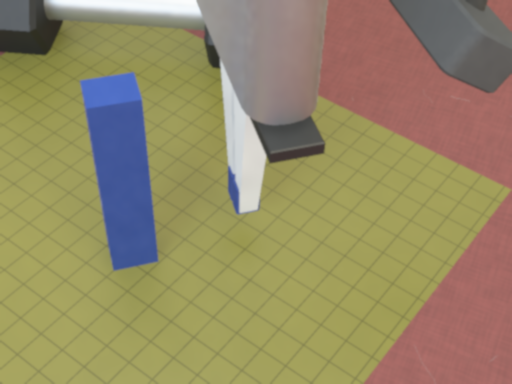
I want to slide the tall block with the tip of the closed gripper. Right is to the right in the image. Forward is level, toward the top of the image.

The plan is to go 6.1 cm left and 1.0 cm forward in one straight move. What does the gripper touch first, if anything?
The tall block
